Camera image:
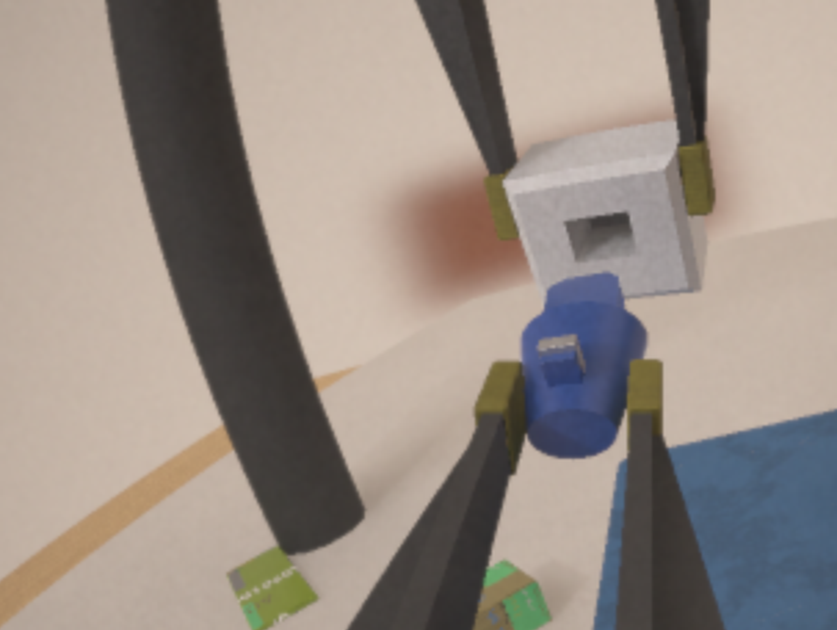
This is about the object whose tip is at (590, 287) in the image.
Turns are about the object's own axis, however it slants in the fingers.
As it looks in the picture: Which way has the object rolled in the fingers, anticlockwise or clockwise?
Anticlockwise

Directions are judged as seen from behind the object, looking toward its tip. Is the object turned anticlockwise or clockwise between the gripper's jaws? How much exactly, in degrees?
Anticlockwise, 9°

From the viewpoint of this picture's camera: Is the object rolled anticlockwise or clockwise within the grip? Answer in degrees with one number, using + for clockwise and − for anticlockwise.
-9
